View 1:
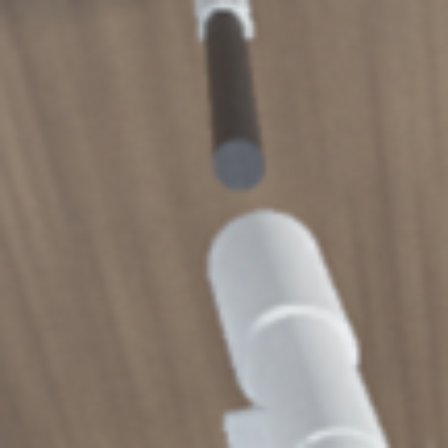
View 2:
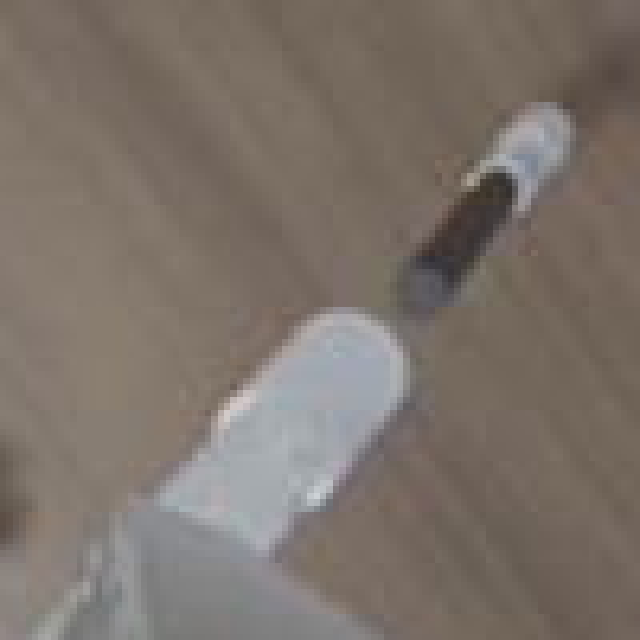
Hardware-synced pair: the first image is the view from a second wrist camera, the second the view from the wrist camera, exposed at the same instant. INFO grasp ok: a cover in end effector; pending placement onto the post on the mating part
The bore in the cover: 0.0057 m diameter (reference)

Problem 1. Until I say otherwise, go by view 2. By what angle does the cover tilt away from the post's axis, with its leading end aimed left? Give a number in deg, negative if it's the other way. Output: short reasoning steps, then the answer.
Leading end at [349, 366]
20 mm back along its center line: [262, 467]
If it were straight, that would be at [280, 453]
The difference has a component of 18.8 px left
At about 13.31 px/mm, that's 18.8 / 13.31 = 1.4 mm
Its back end leans asin(1.4 / 20) = 4° that way, so its leading end points right
Final answer: -4
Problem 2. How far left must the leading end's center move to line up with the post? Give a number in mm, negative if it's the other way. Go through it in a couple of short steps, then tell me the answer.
Leading end at [349, 366], post at [418, 295]
Gap along the axis ≈ 19.7 mm
Pushed straight on, it lands at [404, 296]
Its miss has a component of 14.0 px left
Scale that way ≈ 11.05 px/mm
Offset = 14.0 / 11.05 = 1.3 mm
Final answer: -1.3
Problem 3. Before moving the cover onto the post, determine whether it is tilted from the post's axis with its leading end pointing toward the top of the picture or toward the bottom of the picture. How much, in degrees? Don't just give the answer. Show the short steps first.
Leading end at [349, 366]
20 mm back along its center line: [262, 467]
If it were straight, that would be at [280, 453]
The difference has a component of 17.0 px toward the bottom of the picture
At about 12.7 px/mm, that's 17.0 / 12.7 = 1.3 mm
Its back end leans asin(1.3 / 20) = 4° that way, so its leading end points toward the top of the picture
Final answer: 4° up
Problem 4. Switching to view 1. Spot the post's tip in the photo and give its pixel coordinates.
[239, 166]
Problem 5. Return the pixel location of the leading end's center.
[263, 263]
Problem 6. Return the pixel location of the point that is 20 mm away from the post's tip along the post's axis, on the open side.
[249, 261]
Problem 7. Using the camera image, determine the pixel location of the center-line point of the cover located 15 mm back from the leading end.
[291, 347]
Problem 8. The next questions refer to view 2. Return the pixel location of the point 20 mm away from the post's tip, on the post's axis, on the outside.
[363, 365]
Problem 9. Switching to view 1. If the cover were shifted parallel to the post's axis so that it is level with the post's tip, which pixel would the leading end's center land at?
[252, 170]
